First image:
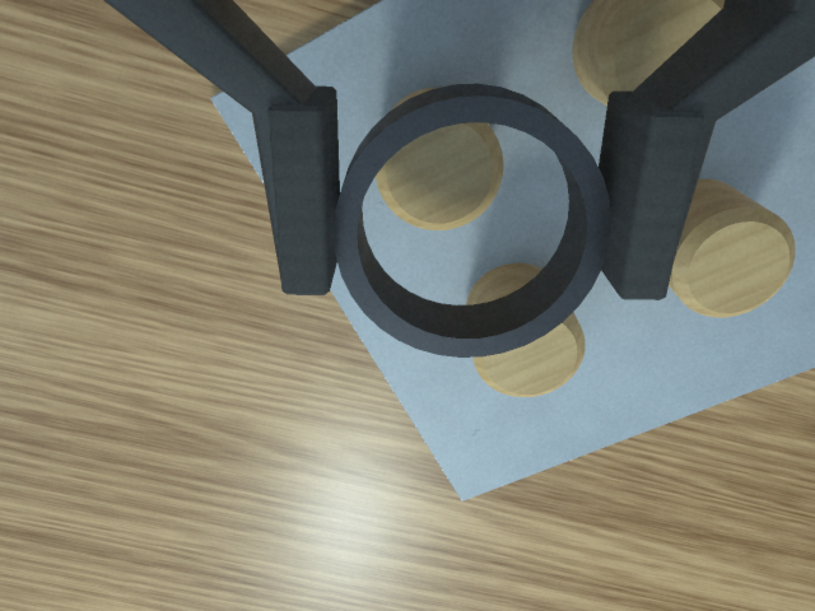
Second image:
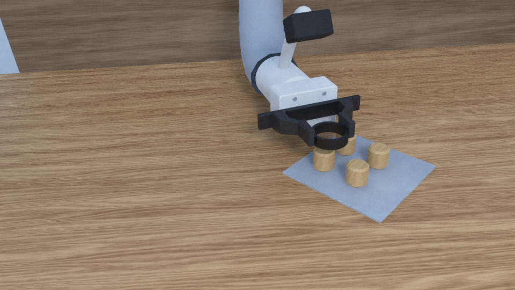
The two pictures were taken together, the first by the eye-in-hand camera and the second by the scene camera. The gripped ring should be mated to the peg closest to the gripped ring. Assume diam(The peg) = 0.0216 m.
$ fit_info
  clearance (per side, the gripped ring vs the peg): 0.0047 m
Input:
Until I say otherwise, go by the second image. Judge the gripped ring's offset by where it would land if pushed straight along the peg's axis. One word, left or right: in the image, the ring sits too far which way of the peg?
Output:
right
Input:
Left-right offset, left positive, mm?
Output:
-4 mm
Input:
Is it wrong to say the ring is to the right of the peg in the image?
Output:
No
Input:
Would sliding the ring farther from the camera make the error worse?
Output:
No
